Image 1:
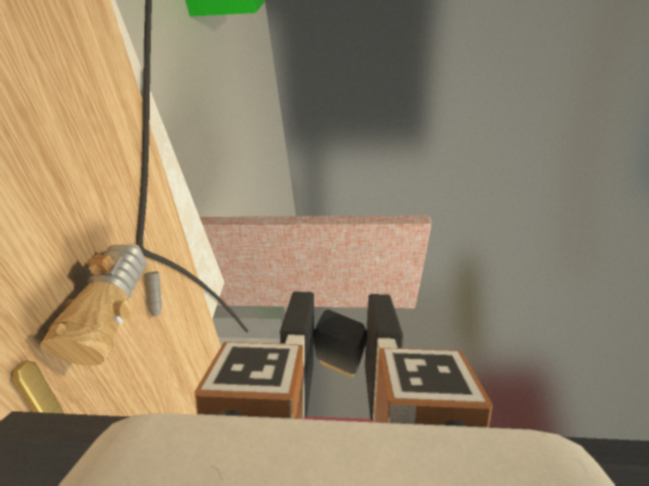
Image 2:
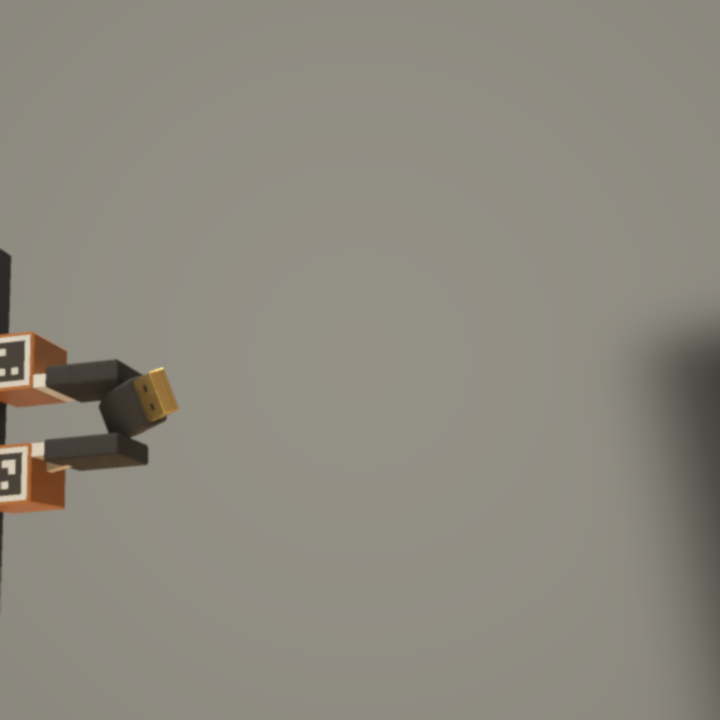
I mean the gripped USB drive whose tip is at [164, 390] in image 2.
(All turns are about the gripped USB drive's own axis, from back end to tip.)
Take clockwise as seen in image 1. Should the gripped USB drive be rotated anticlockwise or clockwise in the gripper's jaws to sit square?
Anticlockwise

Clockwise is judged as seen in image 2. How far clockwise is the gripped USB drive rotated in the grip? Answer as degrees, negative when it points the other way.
-21

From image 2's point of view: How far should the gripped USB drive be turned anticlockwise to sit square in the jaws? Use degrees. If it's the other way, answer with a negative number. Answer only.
-21
